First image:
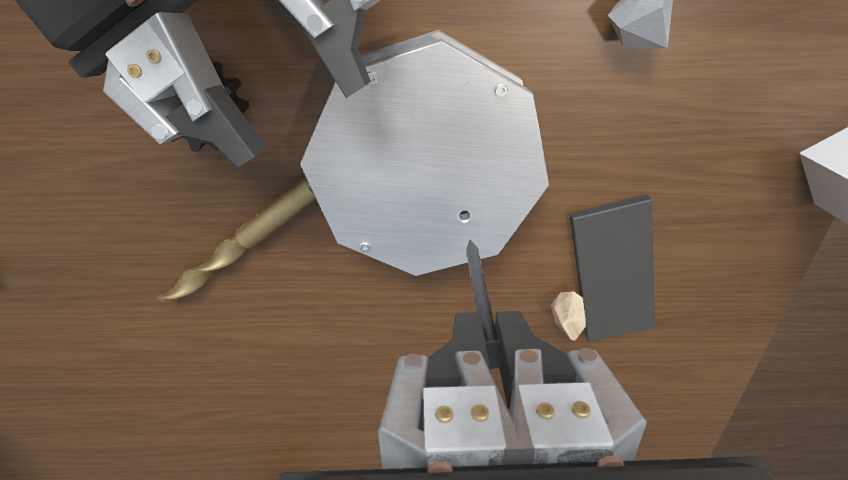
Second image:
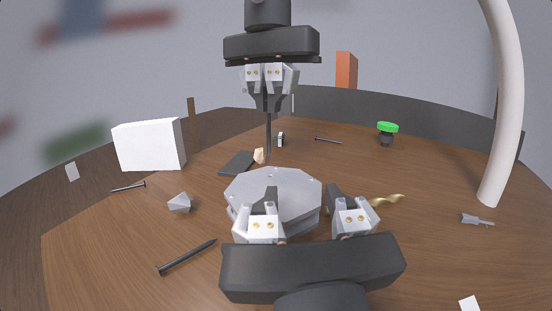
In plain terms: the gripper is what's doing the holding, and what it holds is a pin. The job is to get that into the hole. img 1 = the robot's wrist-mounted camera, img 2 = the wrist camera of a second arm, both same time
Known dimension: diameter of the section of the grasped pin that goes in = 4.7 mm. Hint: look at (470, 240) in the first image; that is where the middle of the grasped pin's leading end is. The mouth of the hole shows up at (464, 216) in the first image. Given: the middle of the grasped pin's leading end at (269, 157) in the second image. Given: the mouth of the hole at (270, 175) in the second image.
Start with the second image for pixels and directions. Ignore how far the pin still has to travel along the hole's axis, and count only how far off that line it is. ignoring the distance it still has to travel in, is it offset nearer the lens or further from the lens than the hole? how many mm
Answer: nearer the lens, 2.2 mm

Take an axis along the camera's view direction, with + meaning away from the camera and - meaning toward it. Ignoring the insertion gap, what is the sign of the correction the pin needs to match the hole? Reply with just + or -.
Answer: +
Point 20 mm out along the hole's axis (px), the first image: (469, 240)
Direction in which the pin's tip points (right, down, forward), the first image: [-0.02, -0.53, 0.85]
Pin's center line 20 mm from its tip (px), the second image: (268, 139)
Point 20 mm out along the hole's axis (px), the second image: (270, 159)
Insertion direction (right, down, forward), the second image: [0.01, 0.92, 0.40]
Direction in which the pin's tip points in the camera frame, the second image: [0.00, 0.92, 0.40]
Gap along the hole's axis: 23.8 mm
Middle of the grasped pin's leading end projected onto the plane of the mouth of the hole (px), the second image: (269, 176)
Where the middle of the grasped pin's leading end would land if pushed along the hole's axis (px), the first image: (464, 211)
